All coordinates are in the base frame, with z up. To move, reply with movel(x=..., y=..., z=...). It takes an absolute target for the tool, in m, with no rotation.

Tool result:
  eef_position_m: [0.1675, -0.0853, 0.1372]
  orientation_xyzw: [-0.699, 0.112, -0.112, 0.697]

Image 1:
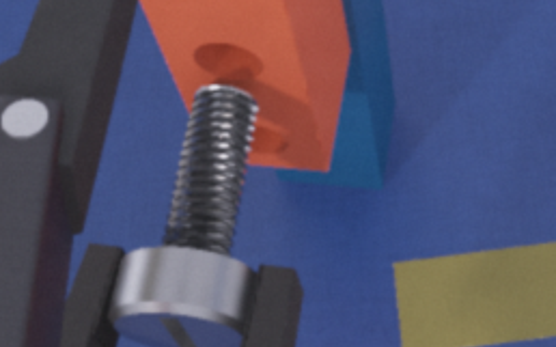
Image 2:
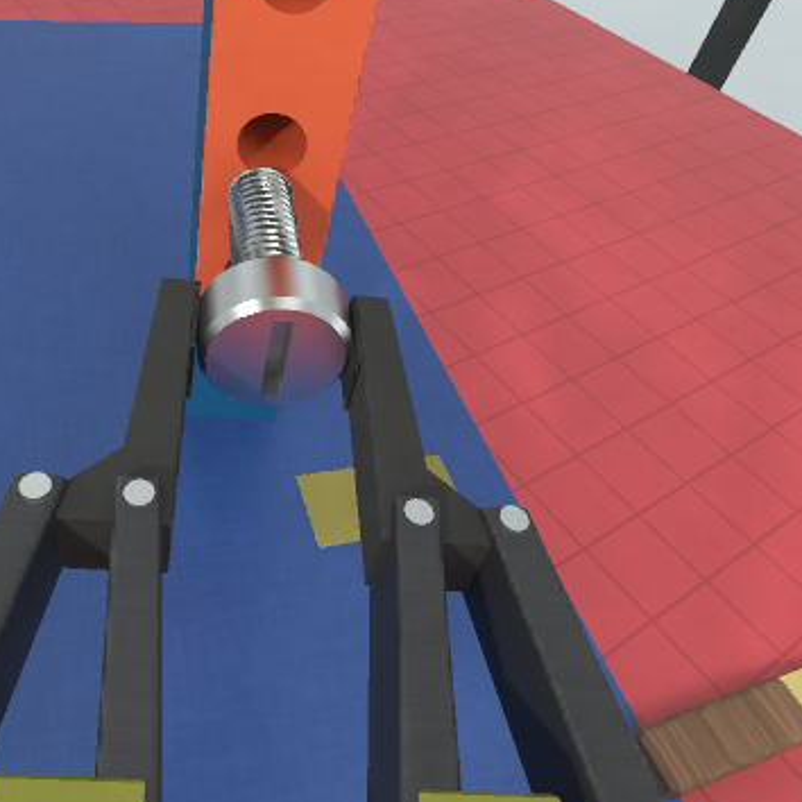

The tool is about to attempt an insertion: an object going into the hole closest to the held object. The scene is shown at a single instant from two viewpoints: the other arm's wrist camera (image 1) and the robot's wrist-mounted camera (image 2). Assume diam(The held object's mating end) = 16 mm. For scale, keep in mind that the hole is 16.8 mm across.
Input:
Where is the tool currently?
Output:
[0.1675, -0.0853, 0.1372]
